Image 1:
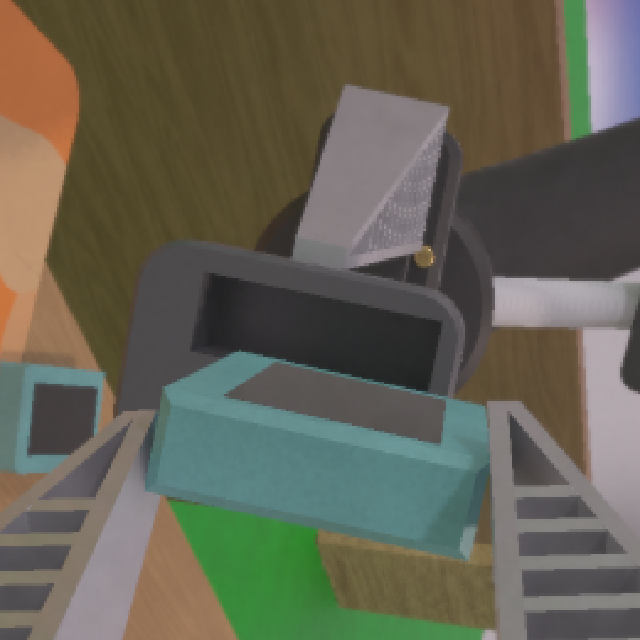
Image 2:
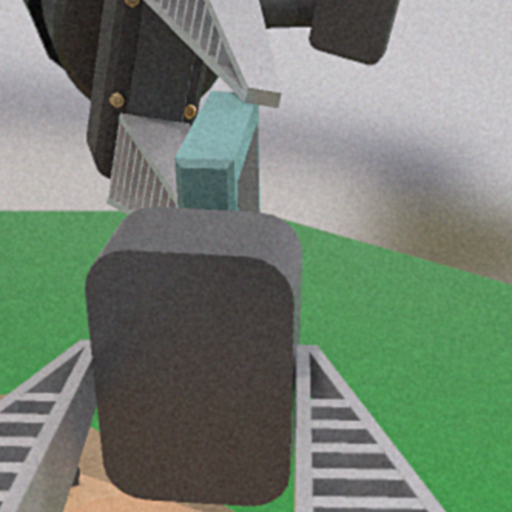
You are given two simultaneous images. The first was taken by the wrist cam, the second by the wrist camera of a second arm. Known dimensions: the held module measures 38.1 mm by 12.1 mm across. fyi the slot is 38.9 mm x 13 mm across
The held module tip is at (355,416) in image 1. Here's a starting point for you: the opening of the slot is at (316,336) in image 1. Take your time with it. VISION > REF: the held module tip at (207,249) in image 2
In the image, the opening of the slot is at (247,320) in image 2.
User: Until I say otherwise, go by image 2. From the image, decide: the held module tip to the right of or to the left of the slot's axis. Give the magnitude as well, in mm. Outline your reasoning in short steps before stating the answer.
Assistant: Tip at (207,249), slot at (247,320)
Gap along the axis ≈ 13.4 mm
Pushed straight in, it lands at (197,274)
Its miss has a component of 61.6 px to the left
Scale that way ≈ 5.0 px/mm
Offset = 61.6 / 5.0 = 12.3 mm
So: 12.3 mm left
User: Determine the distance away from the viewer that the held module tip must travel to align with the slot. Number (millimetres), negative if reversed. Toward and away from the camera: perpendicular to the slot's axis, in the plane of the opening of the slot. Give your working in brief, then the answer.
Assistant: Tip at (207,249), slot at (247,320)
Gap along the axis ≈ 13.4 mm
Pushed straight in, it lands at (197,274)
Its miss has a component of 26.8 px toward the viewer
Scale that way ≈ 4.43 px/mm
Offset = 26.8 / 4.43 = 6.0 mm
So: 6.0
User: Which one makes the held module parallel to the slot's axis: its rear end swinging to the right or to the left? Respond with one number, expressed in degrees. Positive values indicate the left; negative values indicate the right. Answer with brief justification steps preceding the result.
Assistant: Tip at (207,249)
50 mm back along its center line: (234,172)
If it were straight, that would be at (238,175)
The difference has a component of 4.6 px to the left
At about 3.9 px/mm, that's 4.6 / 3.9 = 1.2 mm
Its rear end leans asin(1.2 / 50) = 1° that way, so its tip points to the right
So: -1
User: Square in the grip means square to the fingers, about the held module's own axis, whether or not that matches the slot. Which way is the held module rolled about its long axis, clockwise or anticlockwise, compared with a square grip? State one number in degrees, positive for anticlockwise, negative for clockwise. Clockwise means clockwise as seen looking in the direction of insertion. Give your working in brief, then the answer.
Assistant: Across its tip, its midline runs from (186,248) to (229,249)
Square in the fingers, that would run from (186,243) to (229,254)
So it's rolled about 14° clockwise
So: -14
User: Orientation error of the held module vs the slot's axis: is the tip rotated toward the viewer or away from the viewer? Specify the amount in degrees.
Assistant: 0°
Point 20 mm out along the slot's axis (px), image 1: (300,342)
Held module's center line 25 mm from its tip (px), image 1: (341,438)
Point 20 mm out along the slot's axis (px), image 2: (257,279)
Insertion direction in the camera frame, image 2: [-0.05, 0.50, -0.86]
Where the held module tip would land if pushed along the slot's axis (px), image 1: (362,408)
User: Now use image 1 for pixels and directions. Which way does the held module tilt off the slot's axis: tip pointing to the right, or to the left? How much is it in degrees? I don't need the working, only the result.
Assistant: 1° left
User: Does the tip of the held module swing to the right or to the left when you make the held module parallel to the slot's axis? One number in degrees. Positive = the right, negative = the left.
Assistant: 1
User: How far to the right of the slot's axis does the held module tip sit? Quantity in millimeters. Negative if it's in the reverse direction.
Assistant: 7.3
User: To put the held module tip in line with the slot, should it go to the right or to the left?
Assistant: Left
